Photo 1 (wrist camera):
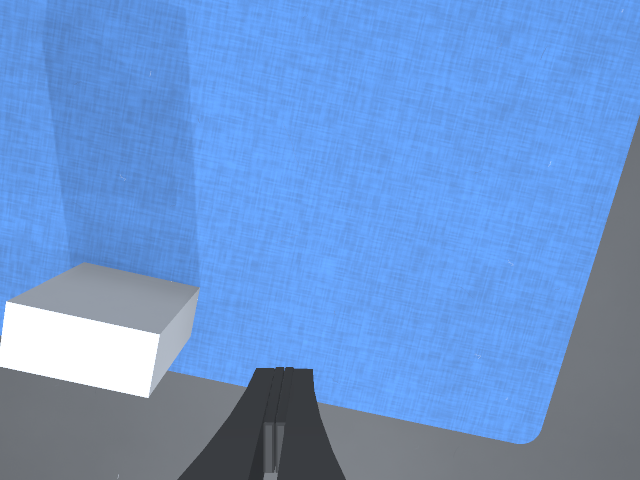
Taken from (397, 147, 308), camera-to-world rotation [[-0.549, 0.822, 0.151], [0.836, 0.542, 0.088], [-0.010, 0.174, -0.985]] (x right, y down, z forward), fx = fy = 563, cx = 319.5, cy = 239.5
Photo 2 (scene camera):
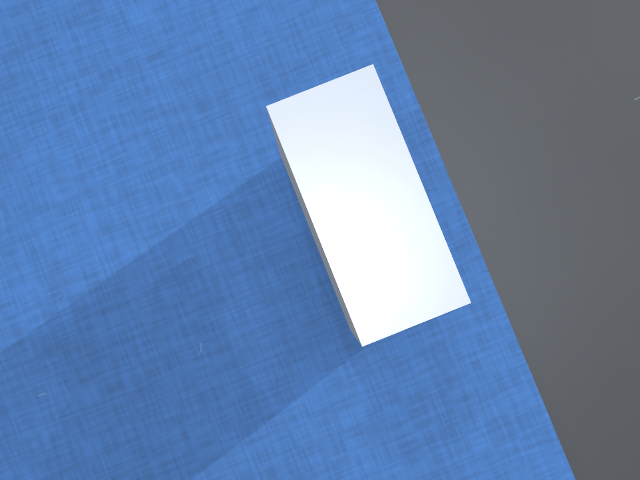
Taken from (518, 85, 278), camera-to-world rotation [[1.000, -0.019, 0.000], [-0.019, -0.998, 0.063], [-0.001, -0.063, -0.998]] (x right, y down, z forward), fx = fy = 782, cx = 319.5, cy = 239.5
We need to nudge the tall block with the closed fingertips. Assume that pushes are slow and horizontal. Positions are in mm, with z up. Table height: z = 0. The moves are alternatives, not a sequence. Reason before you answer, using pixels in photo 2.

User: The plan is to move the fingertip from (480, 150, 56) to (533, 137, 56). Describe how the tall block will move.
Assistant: Center of mass: (360, 217)
Path: (183, 66) to (367, 106)
Looking along the push, its line passes 30 mm left of the center of mass.
Pushing on the left turns it clockwise.
Answer: It slides, and turns clockwise by about 25° (seen from above).

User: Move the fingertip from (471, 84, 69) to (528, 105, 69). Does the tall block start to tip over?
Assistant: Center of mass: (360, 217)
Path: (145, 297) to (356, 213)
The push is 69 mm up, and the edge of the base is 15 mm past the center of mass.
Tipping takes table friction over about 0.2, and most tables have more.
Answer: Yes.

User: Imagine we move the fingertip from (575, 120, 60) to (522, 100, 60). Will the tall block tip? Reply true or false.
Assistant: Center of mass: (360, 217)
Path: (521, 160) to (332, 235)
The push is 60 mm up, and the edge of the base is 15 mm past the center of mass.
Tipping takes table friction over about 0.2, and most tables have more.
Answer: true

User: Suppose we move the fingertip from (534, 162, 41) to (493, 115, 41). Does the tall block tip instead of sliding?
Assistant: Center of mass: (360, 217)
Path: (366, 37) to (236, 192)
The push is 41 mm up, and the edge of the base is 36 mm past the center of mass.
Tipping takes table friction over about 0.9, and most tables have less.
Answer: No.

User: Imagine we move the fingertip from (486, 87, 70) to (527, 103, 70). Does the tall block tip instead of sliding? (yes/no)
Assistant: Center of mass: (360, 217)
Path: (200, 283) to (354, 222)
The push is 70 mm up, and the edge of the base is 15 mm past the center of mass.
Tipping takes table friction over about 0.2, and most tables have more.
Answer: yes
